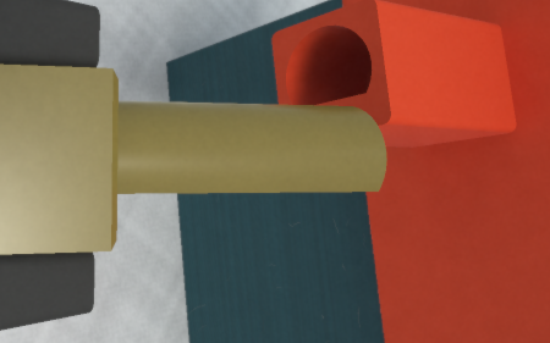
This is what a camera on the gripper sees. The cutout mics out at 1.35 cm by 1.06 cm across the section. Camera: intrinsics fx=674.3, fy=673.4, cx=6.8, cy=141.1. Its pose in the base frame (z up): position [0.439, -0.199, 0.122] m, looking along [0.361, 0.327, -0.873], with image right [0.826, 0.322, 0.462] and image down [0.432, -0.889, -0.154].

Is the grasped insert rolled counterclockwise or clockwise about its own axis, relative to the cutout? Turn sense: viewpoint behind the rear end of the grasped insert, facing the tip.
clockwise

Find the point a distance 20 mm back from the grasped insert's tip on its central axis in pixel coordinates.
[203, 157]

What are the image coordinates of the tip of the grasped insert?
[349, 158]

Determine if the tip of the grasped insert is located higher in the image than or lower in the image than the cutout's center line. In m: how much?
0.0108 m lower

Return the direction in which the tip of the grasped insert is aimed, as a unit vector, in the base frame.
[0.89, 0.38, 0.26]

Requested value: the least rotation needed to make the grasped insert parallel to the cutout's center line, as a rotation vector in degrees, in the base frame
[-6, 14, 1]

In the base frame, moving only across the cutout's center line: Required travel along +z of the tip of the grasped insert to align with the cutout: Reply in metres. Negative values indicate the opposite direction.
-0.0055

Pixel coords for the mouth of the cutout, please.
[326, 74]

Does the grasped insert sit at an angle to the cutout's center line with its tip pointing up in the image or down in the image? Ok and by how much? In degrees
3° up

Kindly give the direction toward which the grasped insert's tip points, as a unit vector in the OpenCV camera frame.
[0.98, 0.01, 0.22]

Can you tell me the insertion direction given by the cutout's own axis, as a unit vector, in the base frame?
[0.91, 0.41, 0.00]

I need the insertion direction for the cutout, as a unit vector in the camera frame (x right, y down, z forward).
[0.89, 0.03, 0.46]

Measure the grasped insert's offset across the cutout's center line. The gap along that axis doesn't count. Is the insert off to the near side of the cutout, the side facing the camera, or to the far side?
near

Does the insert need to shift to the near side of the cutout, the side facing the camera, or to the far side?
far

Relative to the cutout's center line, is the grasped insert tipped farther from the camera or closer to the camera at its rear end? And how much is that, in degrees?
15° farther

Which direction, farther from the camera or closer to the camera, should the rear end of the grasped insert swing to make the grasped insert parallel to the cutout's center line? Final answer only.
closer

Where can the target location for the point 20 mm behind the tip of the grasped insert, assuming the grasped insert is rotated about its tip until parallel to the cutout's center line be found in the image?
[232, 155]
